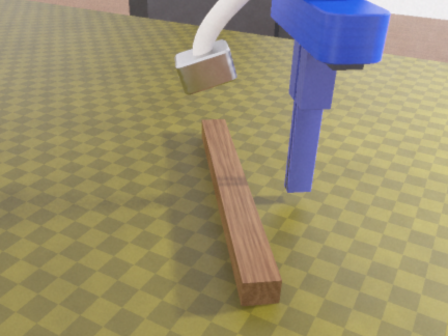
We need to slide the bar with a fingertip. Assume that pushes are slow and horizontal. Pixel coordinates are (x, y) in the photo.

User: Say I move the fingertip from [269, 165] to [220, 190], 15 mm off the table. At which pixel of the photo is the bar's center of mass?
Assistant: [230, 188]

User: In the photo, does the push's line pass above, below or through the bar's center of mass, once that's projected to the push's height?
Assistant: Through it

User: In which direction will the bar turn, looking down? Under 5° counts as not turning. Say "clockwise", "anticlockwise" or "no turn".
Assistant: no turn
